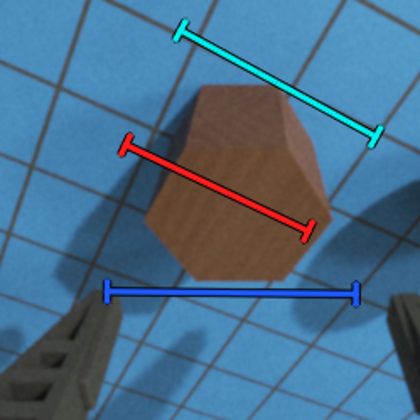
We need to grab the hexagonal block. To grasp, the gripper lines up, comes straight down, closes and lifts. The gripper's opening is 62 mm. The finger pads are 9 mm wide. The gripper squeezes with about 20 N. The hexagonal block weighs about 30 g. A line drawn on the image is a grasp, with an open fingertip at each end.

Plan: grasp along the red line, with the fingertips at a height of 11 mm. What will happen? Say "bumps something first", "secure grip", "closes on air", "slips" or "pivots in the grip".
secure grip
